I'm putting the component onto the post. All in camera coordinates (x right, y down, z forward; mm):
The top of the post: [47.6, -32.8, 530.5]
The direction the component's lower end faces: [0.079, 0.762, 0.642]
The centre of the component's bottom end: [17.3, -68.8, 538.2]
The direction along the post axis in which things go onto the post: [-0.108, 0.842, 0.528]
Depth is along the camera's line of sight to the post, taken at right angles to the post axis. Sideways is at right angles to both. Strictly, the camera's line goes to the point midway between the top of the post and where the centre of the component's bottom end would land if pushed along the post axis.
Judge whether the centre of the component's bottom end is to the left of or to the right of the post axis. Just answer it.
left
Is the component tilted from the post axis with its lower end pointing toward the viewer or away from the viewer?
away
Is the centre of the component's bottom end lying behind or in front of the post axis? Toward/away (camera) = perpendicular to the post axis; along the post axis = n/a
behind
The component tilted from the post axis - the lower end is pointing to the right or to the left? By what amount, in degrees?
right, 10°
